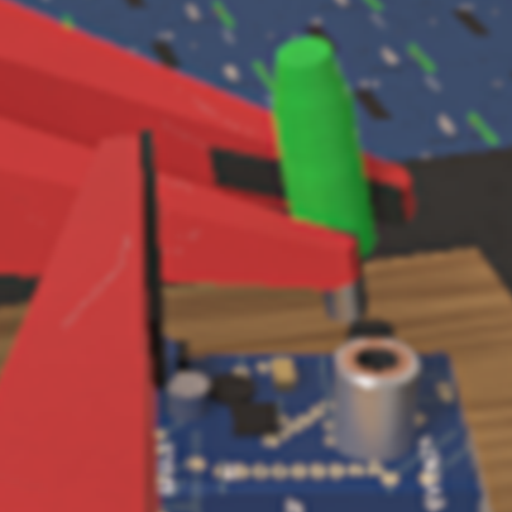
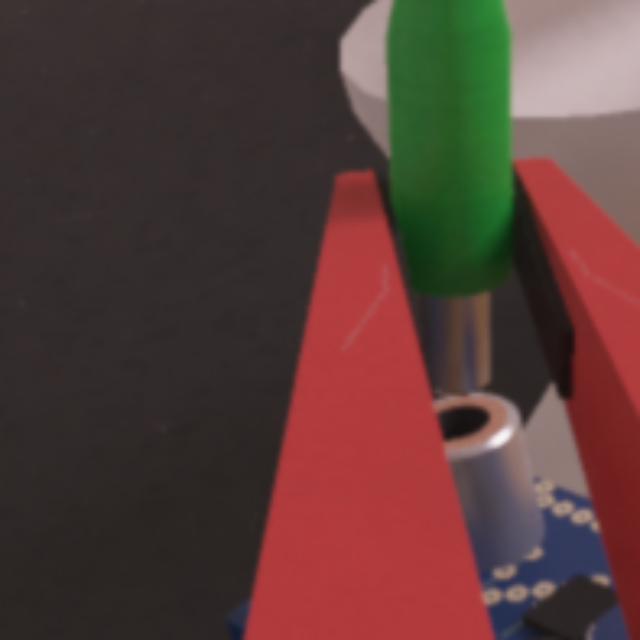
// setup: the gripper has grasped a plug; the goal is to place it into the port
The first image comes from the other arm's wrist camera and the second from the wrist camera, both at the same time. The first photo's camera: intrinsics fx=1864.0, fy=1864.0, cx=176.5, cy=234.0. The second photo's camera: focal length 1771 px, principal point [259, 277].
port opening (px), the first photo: [376, 359]
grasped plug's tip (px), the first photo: [348, 313]
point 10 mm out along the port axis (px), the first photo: [380, 291]
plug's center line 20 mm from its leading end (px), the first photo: [325, 182]
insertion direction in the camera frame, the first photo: [0.01, 0.87, 0.49]
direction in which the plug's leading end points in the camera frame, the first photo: [0.19, 0.81, 0.56]
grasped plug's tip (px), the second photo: [456, 384]
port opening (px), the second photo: [457, 423]
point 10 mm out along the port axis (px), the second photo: [431, 322]
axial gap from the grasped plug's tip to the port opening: 6 mm
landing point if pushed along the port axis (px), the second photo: [471, 443]
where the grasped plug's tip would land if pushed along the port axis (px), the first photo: [346, 352]
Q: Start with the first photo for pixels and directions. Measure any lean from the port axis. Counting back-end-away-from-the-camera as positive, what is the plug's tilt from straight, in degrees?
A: -7 degrees
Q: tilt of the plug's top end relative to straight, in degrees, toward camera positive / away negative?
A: +7°
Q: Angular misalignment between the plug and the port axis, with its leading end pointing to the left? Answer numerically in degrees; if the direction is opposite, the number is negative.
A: -9
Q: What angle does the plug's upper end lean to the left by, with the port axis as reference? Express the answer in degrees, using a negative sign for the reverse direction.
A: 9
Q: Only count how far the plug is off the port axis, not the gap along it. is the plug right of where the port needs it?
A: no
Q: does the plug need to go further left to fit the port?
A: no
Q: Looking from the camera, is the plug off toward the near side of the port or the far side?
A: Far side
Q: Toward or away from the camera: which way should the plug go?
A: Toward the camera
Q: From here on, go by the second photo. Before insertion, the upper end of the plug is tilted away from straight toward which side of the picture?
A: Right
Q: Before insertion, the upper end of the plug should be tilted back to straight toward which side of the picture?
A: Left
